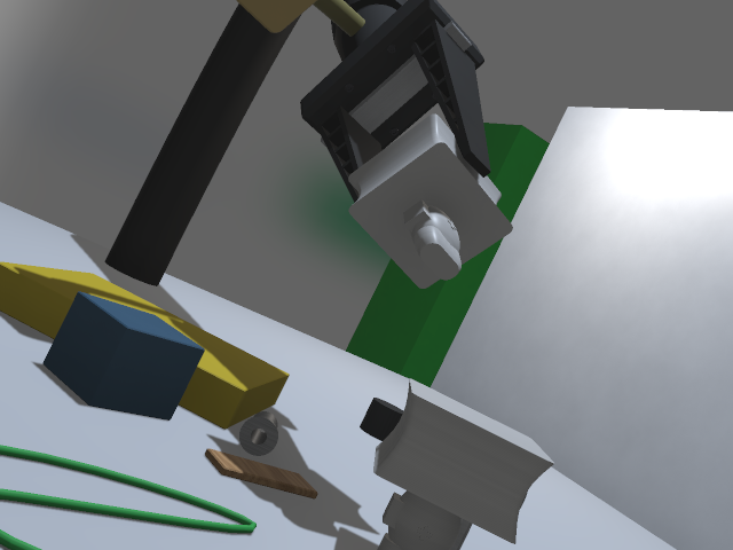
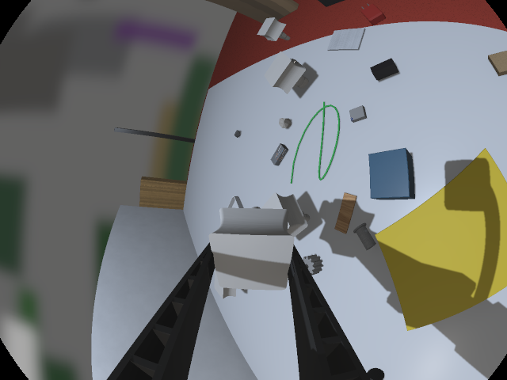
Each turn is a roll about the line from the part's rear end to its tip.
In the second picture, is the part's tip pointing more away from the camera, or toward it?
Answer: away
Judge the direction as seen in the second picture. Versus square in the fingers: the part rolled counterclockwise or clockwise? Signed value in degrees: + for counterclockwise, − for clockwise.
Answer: 4
